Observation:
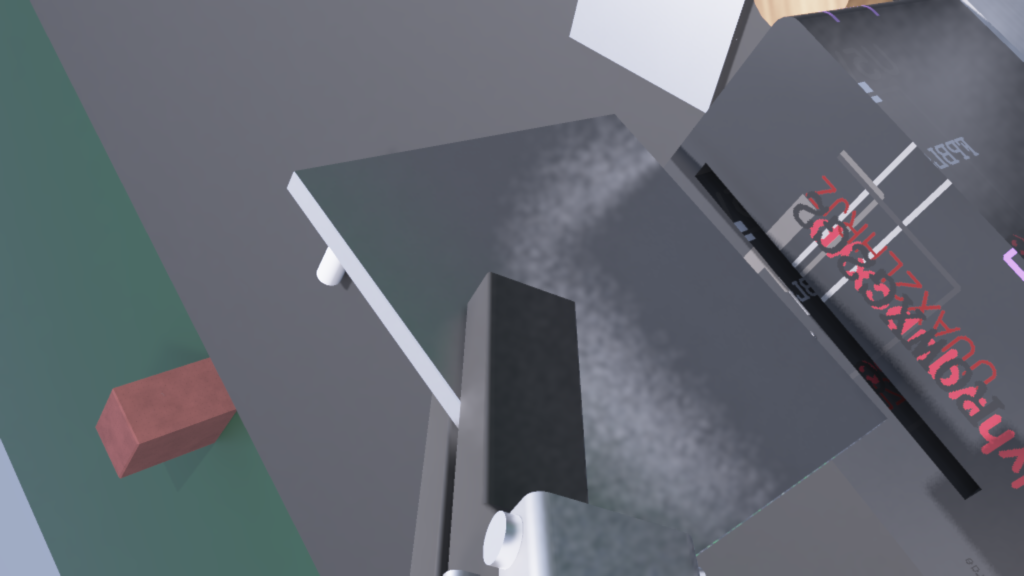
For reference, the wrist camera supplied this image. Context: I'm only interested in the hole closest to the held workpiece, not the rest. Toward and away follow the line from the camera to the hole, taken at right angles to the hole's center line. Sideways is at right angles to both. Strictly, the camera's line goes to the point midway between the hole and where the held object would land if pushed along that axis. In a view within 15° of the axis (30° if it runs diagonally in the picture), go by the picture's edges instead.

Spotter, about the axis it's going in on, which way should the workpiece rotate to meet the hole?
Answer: Clockwise

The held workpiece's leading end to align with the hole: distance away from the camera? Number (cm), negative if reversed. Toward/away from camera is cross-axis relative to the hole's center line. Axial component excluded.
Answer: -0.54

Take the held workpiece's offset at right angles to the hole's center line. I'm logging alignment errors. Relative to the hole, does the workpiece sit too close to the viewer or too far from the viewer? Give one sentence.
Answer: It sits too far from the viewer.

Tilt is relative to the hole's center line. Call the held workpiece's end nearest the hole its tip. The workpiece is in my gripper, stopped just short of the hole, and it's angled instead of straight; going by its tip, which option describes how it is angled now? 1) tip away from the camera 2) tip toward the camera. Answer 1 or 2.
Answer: 1

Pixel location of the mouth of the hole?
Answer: [827, 321]

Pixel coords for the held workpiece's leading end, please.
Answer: [736, 261]

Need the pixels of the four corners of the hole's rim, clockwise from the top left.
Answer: [705, 162], [982, 489], [965, 500], [694, 176]

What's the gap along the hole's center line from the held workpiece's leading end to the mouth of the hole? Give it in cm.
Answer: 0.76 cm

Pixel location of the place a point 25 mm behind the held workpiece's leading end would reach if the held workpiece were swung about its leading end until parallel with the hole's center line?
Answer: [638, 300]

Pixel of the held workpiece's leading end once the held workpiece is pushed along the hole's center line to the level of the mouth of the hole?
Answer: [763, 251]
